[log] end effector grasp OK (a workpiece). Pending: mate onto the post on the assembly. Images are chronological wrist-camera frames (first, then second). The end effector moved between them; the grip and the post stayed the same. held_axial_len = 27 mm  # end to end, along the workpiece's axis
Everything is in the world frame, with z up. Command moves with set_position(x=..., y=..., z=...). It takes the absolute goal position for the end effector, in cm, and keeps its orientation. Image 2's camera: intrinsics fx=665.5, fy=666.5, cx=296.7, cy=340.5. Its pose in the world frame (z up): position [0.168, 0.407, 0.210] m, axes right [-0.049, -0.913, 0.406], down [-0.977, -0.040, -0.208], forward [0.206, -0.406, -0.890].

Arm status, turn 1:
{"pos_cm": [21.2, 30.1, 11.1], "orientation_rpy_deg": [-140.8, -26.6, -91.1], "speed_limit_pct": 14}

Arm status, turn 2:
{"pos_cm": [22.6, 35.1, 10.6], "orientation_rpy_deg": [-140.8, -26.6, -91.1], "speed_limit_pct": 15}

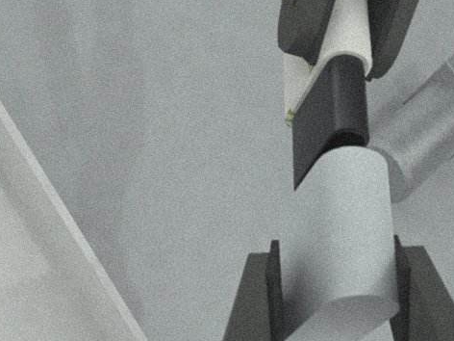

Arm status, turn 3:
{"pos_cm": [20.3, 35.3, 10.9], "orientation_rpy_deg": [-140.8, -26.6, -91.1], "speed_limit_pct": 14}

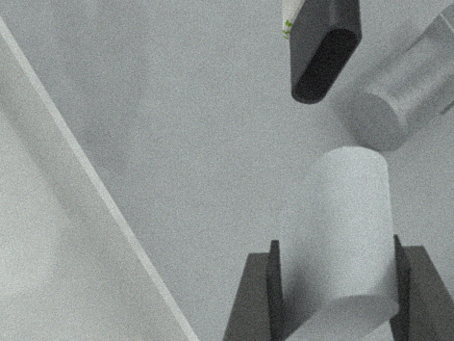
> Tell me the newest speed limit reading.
14%

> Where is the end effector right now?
[20.3, 35.3, 10.9]

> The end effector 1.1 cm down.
set_position(x=20.3, y=35.3, z=9.8)
